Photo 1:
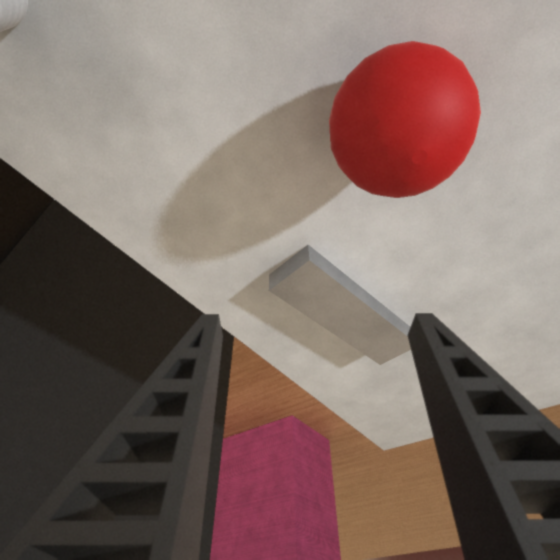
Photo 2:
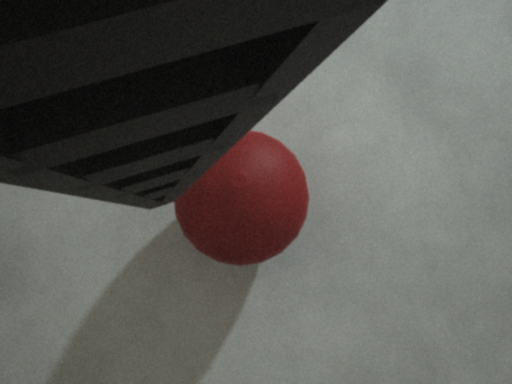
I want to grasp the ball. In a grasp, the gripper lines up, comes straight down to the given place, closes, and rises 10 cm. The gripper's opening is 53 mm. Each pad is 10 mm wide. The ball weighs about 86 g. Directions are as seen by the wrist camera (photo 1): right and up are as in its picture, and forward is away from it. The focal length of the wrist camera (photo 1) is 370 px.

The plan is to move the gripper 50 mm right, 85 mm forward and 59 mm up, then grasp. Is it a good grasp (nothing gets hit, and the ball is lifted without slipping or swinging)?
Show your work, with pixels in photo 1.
Open fingertips: (346, 189) and (450, 189)
Their height above the table: 36 mm
Way in: clear.
The fingers overlap it by 16 mm from their tips.
They only catch its edge, so the first finger pushes it aside.
Answer: No
